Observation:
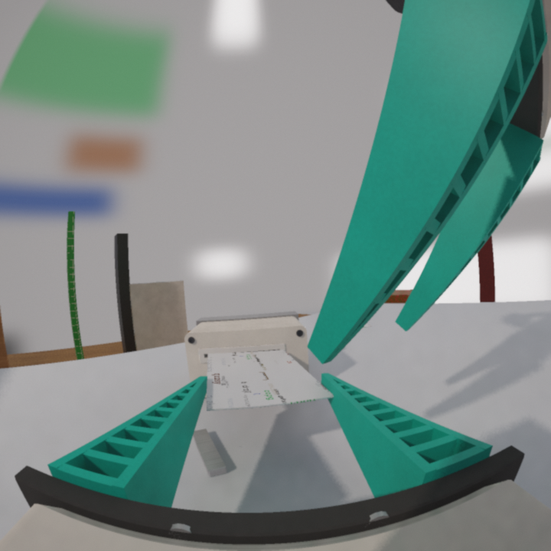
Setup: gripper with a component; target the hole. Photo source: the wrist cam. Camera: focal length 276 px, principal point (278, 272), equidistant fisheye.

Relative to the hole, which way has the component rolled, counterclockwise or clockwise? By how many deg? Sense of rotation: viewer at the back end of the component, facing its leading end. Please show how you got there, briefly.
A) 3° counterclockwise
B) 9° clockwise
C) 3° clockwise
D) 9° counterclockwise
Across its leading end, its midline runs from (209, 354) to (281, 350)
Matched to the hole, that would run from (210, 356) to (281, 348)
So it's rolled about 3° clockwise
Answer: C

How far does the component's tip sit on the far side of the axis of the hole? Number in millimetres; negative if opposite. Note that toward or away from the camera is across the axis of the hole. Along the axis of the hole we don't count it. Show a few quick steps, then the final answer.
Leading end at (246, 352), hole at (241, 354)
Gap along the axis ≈ 7.3 mm
Pushed straight in, it lands at (246, 349)
Its miss has a component of 5.0 px to the near side
Scale that way ≈ 1.3 px/mm
Offset = 5.0 / 1.3 = 3.8 mm
Answer: -3.8

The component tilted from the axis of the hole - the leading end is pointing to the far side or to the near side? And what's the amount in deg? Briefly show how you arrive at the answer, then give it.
Leading end at (246, 352)
50 mm back along its center line: (258, 376)
If it were straight, that would be at (242, 377)
The difference has a component of 3.4 px to the near side
At about 1.73 px/mm, that's 3.4 / 1.73 = 2.0 mm
Its back end leans asin(2.0 / 50) = 2° that way, so its leading end points to the far side
Answer: far side, 2°

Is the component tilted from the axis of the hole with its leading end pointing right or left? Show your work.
Leading end at (246, 352)
50 mm back along its center line: (258, 376)
If it were straight, that would be at (242, 377)
The difference has a component of 15.1 px right
At about 1.9 px/mm, that's 15.1 / 1.9 = 7.9 mm
Its back end leans asin(7.9 / 50) = 9° that way, so its leading end points left
Answer: left
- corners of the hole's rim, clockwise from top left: (203, 353), (279, 349), (280, 353), (204, 357)
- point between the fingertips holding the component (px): (264, 381)
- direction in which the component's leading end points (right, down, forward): [-0.24, 0.02, 0.97]
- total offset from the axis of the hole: 4.9 mm
